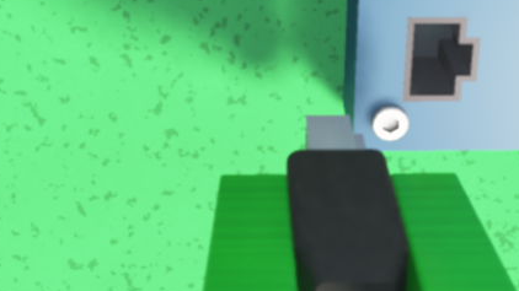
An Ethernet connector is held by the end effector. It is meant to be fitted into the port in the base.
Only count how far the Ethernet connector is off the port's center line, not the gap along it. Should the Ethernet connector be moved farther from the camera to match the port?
No

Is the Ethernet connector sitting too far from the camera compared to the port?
Yes

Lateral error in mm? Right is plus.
-19.4 mm

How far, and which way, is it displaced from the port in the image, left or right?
19.4 mm left

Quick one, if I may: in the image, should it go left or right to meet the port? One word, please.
right
